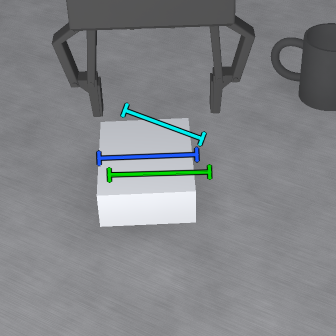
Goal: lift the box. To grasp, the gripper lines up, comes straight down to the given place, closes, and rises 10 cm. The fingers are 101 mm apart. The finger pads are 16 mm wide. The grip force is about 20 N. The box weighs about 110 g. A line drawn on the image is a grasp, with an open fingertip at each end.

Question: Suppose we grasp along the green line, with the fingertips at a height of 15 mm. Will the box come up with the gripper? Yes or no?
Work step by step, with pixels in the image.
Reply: Open fingertips: (109, 174) and (209, 171)
Way in: a finger hits the box at (106, 161).
Answer: No
